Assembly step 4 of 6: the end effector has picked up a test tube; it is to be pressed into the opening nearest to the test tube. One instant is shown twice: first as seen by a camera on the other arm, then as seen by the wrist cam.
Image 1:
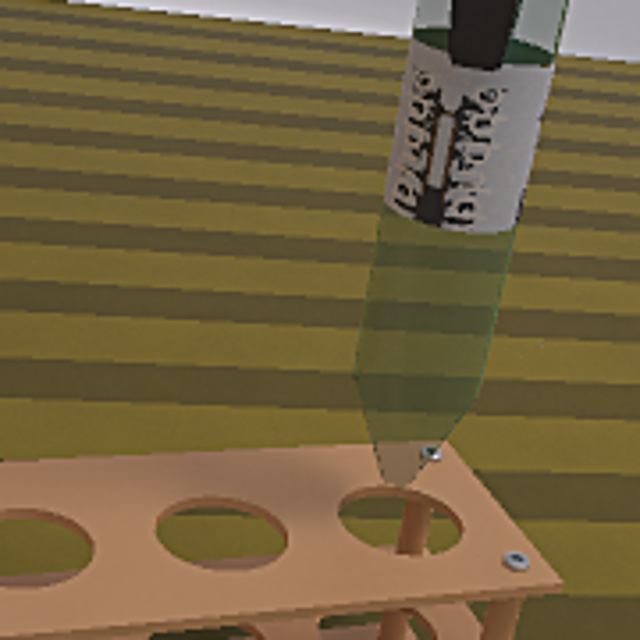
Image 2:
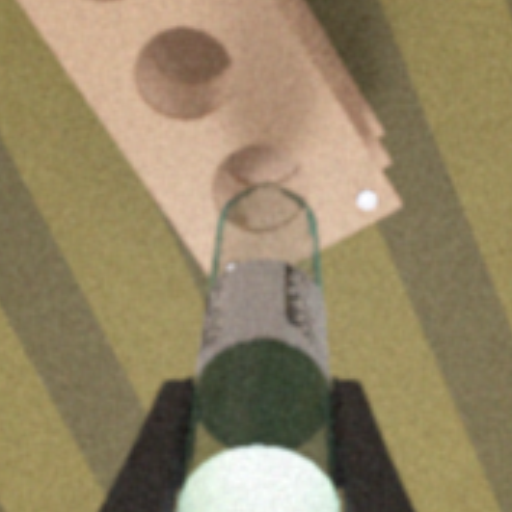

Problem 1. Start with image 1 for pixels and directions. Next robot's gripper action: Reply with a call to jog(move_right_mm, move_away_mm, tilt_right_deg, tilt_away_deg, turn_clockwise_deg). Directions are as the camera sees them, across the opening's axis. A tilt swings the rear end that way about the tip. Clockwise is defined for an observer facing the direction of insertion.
jog(2.0, -2.0, 0, 0, 0)
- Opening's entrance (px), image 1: [400, 519]
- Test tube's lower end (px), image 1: [396, 478]
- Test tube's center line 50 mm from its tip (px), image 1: [458, 169]
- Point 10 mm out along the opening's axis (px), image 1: [412, 465]
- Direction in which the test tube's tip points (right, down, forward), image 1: [-0.14, 0.86, 0.49]
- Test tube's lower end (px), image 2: [268, 192]
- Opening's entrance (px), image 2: [259, 188]
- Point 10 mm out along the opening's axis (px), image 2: [258, 210]
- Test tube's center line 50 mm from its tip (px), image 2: [264, 331]
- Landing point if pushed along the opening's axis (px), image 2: [268, 179]
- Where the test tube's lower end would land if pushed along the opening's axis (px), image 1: [389, 510]

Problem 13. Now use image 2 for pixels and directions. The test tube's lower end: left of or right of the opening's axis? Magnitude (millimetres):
Right, 2 mm

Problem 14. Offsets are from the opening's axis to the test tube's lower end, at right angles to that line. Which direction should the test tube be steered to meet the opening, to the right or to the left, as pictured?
It should be steered to the left.

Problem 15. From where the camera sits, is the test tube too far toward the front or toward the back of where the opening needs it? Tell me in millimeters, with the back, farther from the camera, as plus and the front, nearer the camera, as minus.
-2 mm
